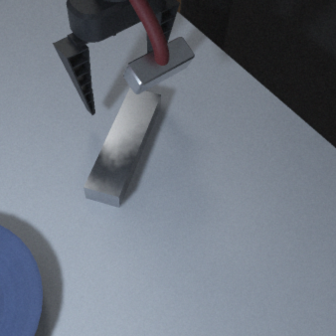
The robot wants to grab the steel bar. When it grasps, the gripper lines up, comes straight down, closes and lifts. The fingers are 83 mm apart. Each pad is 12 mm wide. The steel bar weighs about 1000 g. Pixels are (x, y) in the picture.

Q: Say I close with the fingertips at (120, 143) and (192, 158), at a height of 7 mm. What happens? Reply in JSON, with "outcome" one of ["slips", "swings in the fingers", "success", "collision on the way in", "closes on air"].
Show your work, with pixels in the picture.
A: Way in: a finger hits the steel bar at (121, 131).
Answer: {"outcome": "collision on the way in"}
